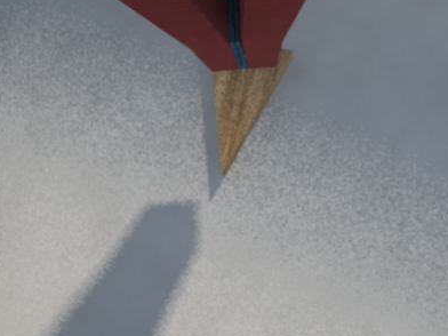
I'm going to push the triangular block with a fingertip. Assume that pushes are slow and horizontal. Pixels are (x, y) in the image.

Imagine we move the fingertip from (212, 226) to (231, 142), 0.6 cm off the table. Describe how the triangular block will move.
It slides along with almost no turn.
